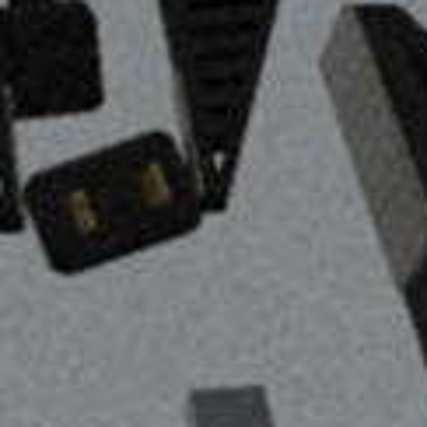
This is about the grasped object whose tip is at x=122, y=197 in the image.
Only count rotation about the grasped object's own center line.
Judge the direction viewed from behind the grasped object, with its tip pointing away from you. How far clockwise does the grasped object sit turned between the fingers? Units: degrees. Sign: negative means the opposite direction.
14.1
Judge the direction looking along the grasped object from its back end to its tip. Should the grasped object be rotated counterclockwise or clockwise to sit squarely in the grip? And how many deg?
counterclockwise, 14.1°
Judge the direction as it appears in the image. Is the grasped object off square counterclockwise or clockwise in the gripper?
counterclockwise
